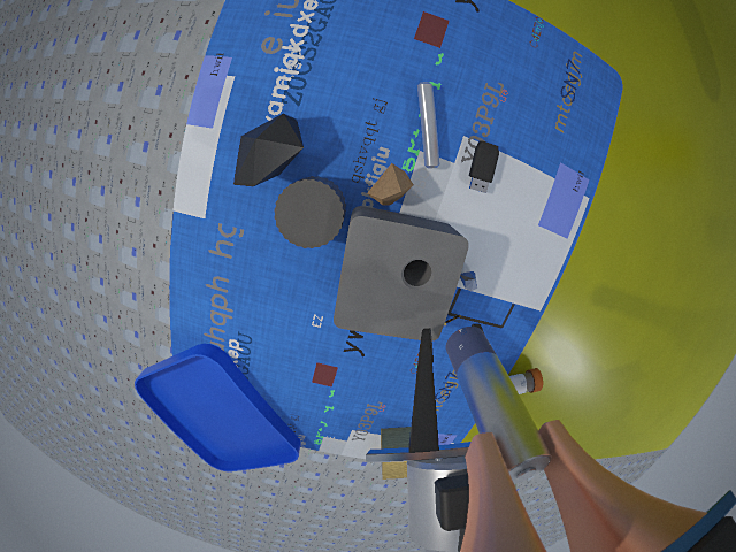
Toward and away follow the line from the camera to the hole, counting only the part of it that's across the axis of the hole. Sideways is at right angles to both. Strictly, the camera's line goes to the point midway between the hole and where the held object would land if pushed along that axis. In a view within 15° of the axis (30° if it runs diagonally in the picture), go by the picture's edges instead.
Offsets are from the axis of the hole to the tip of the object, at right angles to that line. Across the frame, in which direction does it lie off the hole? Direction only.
right
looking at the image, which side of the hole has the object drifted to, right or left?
right
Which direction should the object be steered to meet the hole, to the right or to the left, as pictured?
It should be steered to the left.
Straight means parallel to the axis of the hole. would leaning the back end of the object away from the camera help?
no
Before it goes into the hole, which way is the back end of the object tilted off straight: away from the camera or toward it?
The back end is tilted 6° away from the camera.
